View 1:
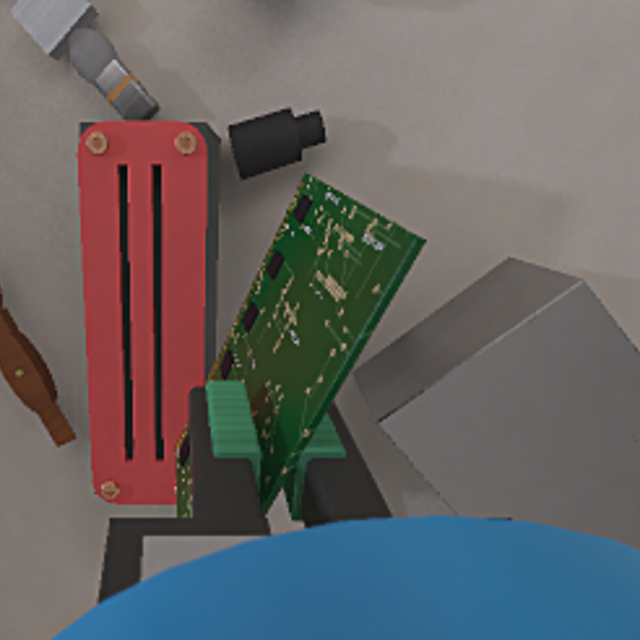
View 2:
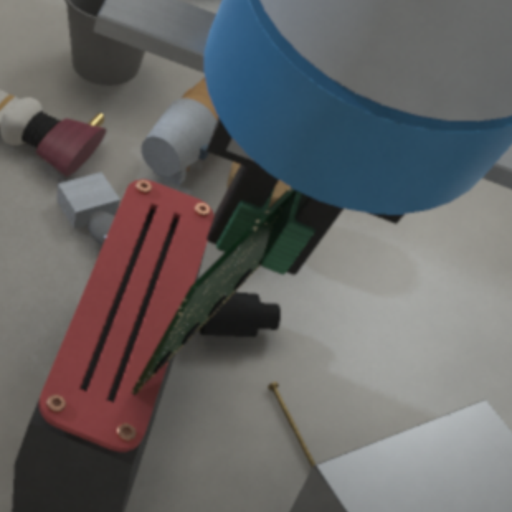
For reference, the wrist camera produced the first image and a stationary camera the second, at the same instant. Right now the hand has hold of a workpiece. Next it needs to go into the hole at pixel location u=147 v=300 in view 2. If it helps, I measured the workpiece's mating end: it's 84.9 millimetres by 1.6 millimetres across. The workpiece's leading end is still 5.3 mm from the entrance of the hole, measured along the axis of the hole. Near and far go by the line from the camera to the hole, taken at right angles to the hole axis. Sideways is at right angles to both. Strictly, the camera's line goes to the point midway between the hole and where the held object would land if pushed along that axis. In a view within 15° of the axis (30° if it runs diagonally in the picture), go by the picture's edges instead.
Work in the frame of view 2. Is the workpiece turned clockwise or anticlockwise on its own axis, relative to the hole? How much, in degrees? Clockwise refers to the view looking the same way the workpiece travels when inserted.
Clockwise, 22 degrees
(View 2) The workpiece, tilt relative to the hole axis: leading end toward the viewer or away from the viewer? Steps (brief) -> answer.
Leading end at [213, 311]
50 mm back along its center line: [264, 229]
If it were straight, that would be at [268, 212]
The difference has a component of 15.9 px toward the viewer
At about 2.42 px/mm, that's 15.9 / 2.42 = 6.6 mm
Its rear end leans asin(6.6 / 50) = 8° that way, so its leading end points away from the viewer
=> Away
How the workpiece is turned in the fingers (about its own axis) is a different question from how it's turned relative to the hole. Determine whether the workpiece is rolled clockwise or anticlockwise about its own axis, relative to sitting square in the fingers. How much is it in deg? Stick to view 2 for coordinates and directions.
Clockwise, 22 degrees
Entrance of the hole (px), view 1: [158, 325]
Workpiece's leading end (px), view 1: [236, 324]
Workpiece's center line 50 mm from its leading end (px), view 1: [264, 421]
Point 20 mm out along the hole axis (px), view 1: [156, 345]
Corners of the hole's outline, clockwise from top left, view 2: [174, 214], [180, 217], [115, 399], [108, 396]
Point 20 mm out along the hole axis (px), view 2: [163, 263]
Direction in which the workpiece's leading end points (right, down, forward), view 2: [-0.14, 0.49, 0.86]
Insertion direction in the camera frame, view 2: [-0.18, 0.60, 0.78]
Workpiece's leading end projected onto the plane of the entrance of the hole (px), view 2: [208, 320]
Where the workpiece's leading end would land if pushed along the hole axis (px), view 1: [234, 320]
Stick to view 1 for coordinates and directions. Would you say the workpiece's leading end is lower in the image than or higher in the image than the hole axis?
Higher
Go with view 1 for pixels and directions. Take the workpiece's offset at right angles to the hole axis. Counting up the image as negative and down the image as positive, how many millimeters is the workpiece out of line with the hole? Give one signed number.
-1.6 mm
